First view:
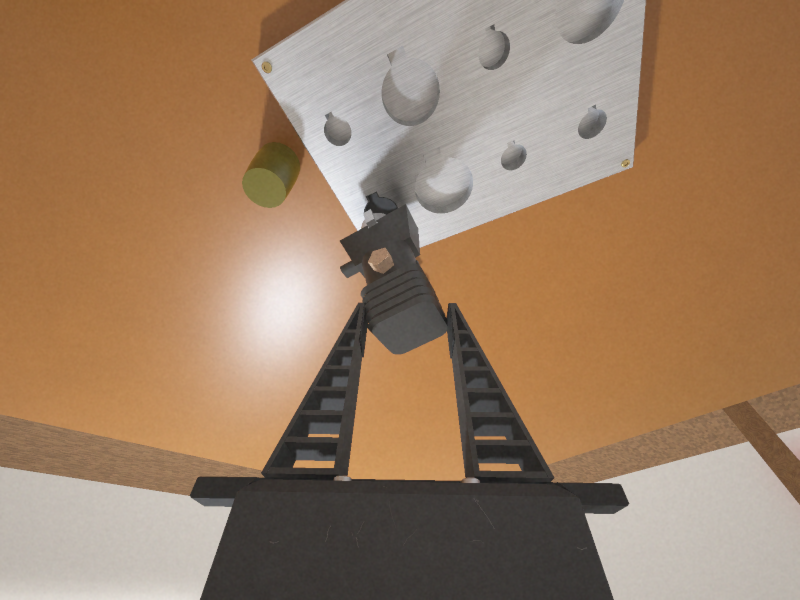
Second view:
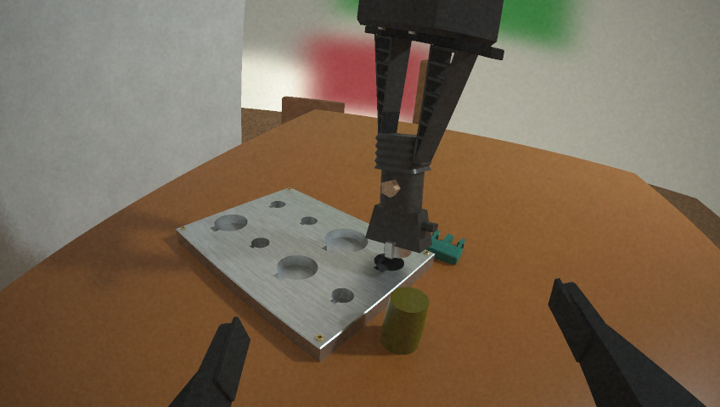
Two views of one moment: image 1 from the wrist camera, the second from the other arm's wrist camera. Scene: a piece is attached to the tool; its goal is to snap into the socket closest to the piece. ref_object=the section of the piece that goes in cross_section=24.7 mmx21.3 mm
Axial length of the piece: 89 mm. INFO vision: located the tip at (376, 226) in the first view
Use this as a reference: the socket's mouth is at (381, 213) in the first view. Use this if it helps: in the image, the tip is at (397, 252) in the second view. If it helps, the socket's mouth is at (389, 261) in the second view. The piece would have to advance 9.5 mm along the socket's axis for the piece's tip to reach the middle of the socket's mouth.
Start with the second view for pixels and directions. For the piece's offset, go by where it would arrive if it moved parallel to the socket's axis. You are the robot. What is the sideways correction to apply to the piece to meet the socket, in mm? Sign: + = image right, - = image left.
-5.2 mm
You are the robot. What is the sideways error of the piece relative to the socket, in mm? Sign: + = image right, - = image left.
+5.2 mm
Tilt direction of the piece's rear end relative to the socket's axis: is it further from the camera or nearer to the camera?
further
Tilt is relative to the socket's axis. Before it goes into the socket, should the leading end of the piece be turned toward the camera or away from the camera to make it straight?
away
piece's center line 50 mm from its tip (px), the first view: (393, 276)
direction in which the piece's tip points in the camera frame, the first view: [-0.23, -0.71, 0.67]
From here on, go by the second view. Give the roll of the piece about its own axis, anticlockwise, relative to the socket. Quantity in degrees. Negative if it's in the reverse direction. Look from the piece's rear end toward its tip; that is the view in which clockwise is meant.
1
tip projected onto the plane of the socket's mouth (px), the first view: (377, 219)
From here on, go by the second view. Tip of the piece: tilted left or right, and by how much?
Right by 5°
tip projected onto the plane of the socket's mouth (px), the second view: (395, 262)
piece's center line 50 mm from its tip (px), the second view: (401, 188)
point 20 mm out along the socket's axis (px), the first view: (381, 229)
